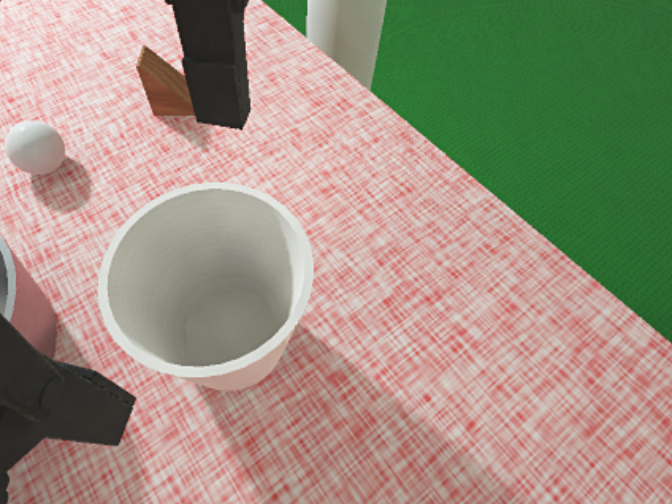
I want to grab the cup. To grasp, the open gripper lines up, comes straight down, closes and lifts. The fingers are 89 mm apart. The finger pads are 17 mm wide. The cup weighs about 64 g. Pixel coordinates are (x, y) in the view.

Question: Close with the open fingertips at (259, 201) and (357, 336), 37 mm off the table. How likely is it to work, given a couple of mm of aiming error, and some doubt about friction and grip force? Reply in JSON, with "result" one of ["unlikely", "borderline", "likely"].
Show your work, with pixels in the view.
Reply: Way in: clear.
The fingers overlap it by 45 mm from their tips.
They meet a corner or a slope.
That's too steep for friction to hold.
Answer: {"result": "unlikely"}
